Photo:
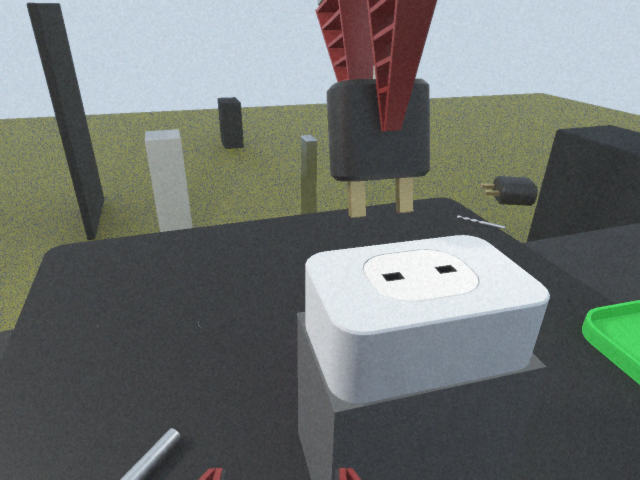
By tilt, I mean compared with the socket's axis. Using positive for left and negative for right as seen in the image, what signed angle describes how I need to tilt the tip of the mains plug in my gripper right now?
7.5°

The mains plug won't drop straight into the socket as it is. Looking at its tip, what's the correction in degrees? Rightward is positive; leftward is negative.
-7.5°

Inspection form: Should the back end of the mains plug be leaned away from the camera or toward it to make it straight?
The back end should be leaned 15.2° toward the camera.

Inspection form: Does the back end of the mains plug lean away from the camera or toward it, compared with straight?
The back end leans 15.2° away from the camera.

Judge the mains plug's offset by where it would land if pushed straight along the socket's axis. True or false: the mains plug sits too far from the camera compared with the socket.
True

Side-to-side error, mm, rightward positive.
-17.9 mm

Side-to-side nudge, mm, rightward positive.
17.9 mm

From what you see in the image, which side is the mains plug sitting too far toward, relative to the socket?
The left
